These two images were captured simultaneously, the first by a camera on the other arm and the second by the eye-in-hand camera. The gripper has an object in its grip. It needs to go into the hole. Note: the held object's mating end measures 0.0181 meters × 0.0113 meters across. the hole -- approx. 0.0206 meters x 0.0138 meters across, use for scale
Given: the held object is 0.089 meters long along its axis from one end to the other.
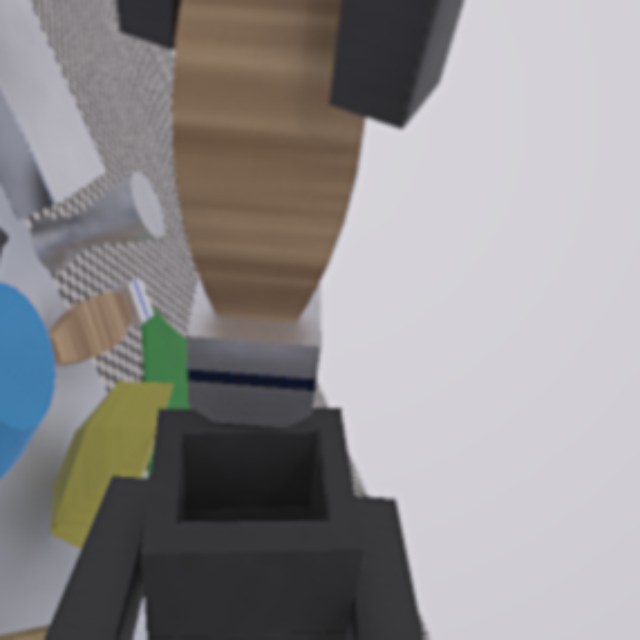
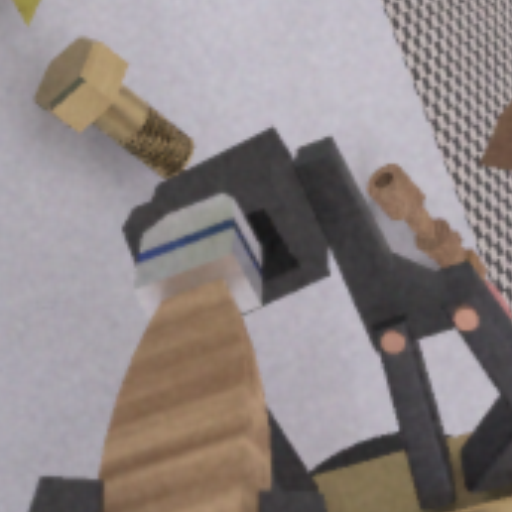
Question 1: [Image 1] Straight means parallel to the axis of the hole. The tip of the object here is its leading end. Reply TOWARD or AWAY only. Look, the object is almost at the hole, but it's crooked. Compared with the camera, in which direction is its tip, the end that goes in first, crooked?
AWAY

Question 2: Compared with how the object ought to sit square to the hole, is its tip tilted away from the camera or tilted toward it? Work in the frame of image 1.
Away from the camera

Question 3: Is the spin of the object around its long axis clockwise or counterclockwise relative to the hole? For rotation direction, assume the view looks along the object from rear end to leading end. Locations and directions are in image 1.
Clockwise

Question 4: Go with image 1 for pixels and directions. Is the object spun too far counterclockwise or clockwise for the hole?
Clockwise

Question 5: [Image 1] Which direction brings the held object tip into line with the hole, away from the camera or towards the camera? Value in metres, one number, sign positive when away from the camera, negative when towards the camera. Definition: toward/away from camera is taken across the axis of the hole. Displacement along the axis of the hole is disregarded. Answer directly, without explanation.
-0.011

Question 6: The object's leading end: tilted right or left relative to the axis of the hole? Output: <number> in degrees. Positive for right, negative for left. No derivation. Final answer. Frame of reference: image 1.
0
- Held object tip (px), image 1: (251, 404)
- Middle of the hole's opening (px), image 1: (252, 472)
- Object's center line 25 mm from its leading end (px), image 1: (258, 293)
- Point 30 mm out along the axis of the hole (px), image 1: (260, 317)
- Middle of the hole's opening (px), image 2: (233, 261)
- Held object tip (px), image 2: (203, 218)
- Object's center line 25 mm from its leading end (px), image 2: (196, 311)
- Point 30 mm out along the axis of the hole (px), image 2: (221, 369)
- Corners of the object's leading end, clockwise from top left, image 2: (168, 214), (222, 193), (239, 222), (184, 243)
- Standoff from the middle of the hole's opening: 0.001 m
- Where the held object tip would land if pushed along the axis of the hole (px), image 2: (204, 215)
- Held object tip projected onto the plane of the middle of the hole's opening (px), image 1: (251, 409)

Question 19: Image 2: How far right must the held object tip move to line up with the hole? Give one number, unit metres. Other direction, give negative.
0.007

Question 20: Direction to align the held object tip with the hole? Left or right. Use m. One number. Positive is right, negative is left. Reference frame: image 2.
0.007

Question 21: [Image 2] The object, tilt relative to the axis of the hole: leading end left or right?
Left

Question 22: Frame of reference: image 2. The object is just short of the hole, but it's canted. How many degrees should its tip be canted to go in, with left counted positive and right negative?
-3°
